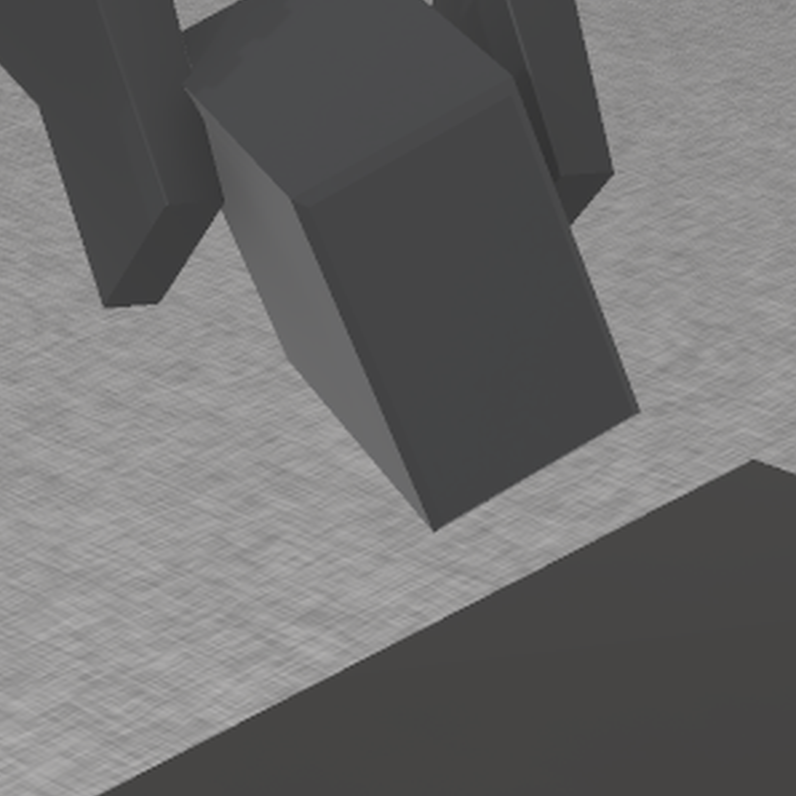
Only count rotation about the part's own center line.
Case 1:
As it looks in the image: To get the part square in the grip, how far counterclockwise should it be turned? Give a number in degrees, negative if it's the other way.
-27.3

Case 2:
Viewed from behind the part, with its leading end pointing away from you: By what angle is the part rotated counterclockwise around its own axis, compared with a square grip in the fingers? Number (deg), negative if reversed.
-27.3

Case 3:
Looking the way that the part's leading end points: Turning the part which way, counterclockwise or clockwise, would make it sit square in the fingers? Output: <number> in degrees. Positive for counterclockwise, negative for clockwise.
+27.3
